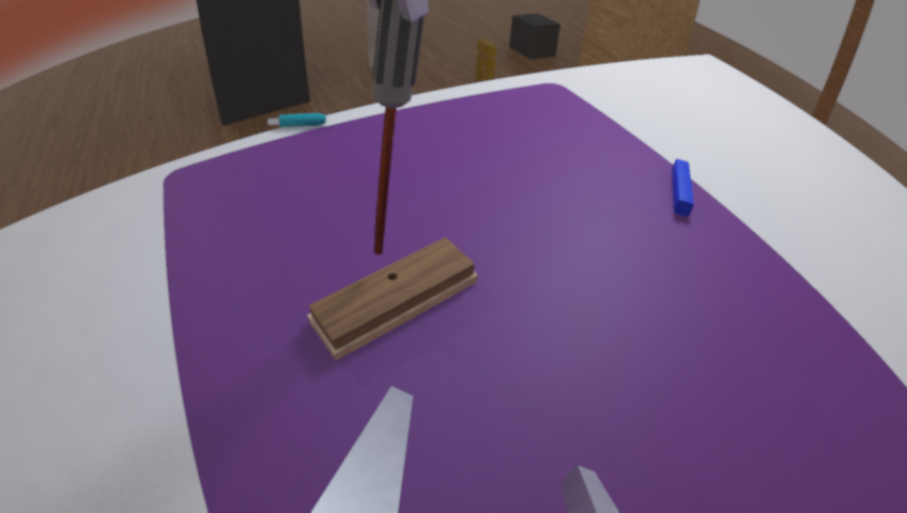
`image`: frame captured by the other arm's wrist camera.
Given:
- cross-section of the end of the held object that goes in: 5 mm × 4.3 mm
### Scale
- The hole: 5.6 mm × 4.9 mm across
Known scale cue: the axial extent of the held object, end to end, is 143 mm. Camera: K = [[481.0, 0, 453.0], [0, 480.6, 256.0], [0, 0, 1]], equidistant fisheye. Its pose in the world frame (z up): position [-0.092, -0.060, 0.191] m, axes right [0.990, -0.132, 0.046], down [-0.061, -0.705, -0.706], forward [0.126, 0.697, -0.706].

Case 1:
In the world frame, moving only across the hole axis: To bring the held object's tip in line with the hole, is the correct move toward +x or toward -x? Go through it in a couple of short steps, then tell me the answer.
Move to the right ≈ 6.2 mm, along [1.00, 0.02, 0.00]
Move away from the viewer ≈ -5.9 mm, along [-0.02, 1.00, 0.00]
x: 6.2 × 1.0 + -5.9 × -0.02 = 6.3 mm
Final answer: +x
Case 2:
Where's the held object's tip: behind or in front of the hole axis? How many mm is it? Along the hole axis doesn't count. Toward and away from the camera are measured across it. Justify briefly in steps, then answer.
Bottom at (378, 252), hole at (392, 276)
Gap along the axis ≈ 11.8 mm
Pushed straight in, it lands at (379, 269)
Its miss has a component of 8.6 px away from the viewer
Scale that way ≈ 1.44 px/mm
Offset = 8.6 / 1.44 = 6.0 mm
Final answer: behind, 6.0 mm
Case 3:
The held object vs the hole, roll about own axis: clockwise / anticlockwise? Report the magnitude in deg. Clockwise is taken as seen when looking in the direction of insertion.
Hard to tell from this view: somewhere between 24° clockwise and 11° anticlockwise. I'd look again from closer, or from another side.
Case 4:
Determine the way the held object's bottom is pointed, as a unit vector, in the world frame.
[-0.13, -0.17, -0.98]
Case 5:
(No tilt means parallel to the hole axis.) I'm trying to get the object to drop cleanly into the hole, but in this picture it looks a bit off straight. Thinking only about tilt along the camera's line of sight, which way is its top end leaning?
Away from the camera
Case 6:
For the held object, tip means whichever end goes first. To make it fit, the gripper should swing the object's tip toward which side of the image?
Right
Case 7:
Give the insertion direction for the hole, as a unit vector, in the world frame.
[0.00, 0.00, -1.00]
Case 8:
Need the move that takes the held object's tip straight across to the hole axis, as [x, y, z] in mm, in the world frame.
[6.4, -5.8, 0.0]
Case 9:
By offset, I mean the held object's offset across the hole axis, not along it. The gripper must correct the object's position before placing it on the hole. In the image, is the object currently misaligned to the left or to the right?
To the left
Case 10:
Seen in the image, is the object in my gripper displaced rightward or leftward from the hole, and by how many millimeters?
Leftward, 6.2 mm
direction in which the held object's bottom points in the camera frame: [-0.15, 0.82, 0.56]
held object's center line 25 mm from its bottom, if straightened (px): (374, 213)
